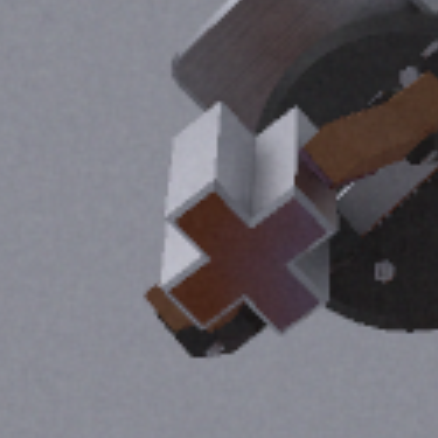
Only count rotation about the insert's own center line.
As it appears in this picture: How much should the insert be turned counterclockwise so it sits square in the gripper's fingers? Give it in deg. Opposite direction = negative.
6
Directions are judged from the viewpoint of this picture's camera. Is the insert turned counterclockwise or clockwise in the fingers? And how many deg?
6° clockwise
